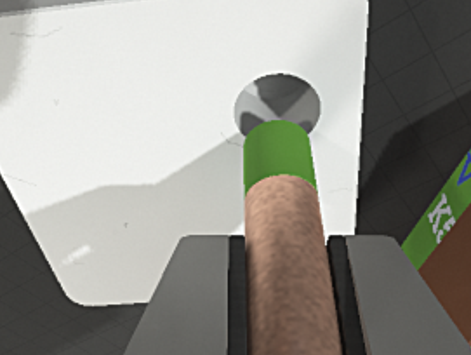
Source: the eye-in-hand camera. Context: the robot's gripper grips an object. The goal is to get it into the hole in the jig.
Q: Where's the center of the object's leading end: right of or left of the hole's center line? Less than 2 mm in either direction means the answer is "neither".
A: neither
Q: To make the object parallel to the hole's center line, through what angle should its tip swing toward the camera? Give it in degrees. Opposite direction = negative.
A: 0.0
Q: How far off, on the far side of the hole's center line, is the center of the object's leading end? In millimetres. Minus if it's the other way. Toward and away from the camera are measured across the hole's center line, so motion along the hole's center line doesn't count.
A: +5.6
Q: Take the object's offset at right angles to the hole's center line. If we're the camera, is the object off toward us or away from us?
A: away from us
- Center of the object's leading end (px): [276, 146]
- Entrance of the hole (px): [277, 112]
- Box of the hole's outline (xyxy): [233, 73, 320, 146]
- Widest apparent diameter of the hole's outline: 88 px
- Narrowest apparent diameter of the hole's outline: 73 px
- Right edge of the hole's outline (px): [320, 107]
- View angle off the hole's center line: 34.7°
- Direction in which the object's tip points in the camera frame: [0.01, -0.72, 0.70]
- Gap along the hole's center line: 1.1 mm
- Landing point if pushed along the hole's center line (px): [276, 141]
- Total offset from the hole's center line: 5.6 mm
